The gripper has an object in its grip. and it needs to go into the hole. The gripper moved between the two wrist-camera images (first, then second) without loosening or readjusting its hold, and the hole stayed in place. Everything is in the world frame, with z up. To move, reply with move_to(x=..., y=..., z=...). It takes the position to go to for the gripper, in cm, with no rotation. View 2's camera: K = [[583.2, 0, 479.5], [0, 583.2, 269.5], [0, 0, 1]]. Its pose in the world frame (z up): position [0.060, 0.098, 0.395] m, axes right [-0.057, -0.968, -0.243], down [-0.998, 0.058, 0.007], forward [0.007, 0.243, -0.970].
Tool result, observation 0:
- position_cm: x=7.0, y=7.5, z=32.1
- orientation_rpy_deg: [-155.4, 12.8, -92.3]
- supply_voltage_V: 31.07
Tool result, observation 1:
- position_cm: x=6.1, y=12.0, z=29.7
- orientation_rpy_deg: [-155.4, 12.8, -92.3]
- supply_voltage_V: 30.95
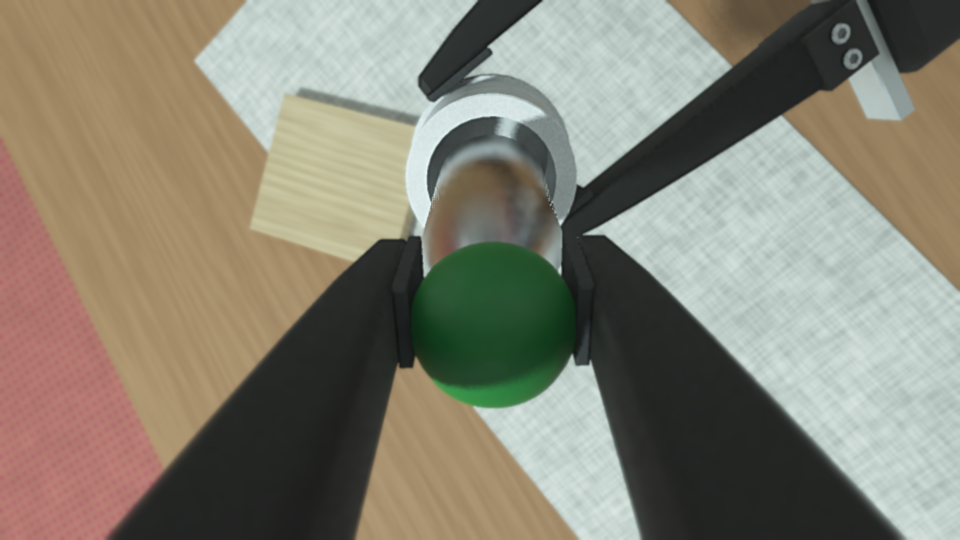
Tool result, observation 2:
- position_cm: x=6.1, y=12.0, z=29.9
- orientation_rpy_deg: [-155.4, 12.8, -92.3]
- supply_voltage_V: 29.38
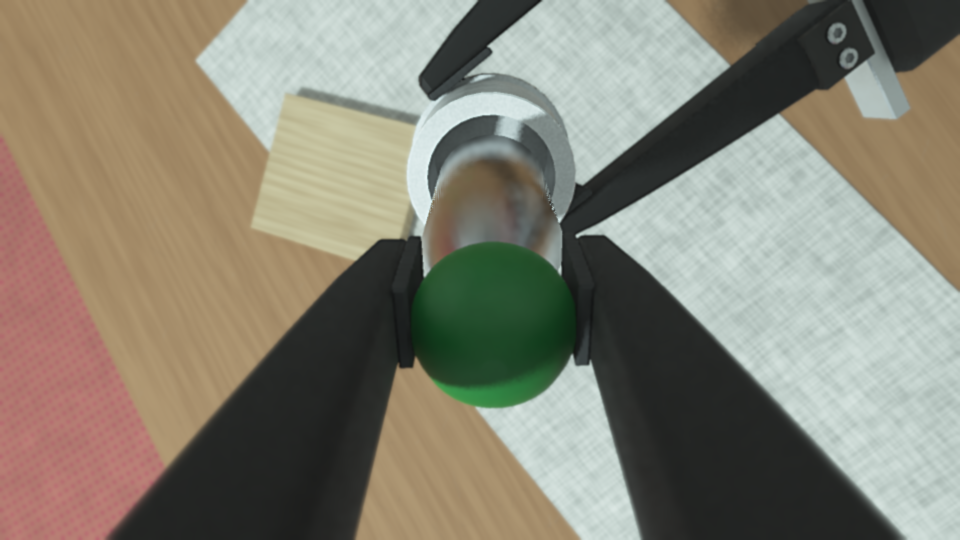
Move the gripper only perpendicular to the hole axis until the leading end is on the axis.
move_to(x=6.2, y=12.0, z=30.0)
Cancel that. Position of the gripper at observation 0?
x=7.0, y=7.5, z=32.1
